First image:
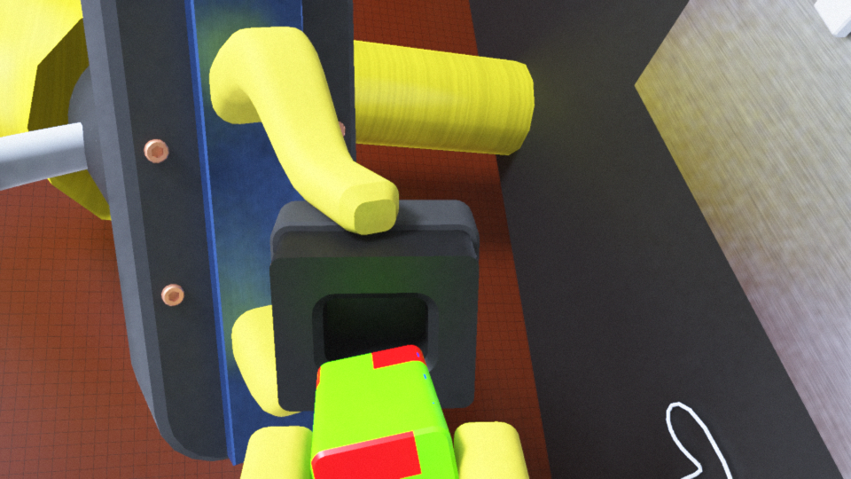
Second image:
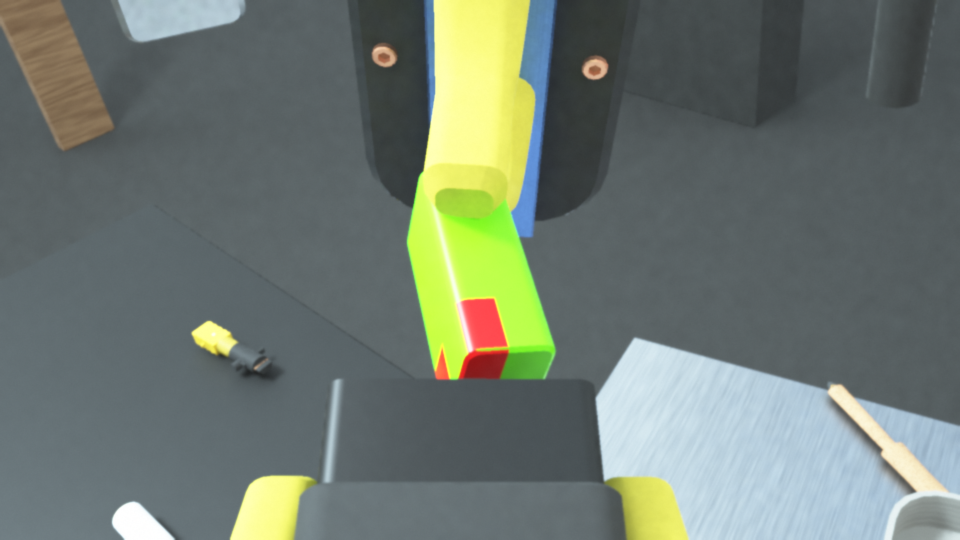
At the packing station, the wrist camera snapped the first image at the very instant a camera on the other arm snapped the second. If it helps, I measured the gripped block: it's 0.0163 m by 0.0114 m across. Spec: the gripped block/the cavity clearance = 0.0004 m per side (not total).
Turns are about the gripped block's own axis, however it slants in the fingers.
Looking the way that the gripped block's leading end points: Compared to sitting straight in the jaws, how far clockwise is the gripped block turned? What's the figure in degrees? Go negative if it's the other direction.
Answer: -11
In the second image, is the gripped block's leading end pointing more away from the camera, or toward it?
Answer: toward
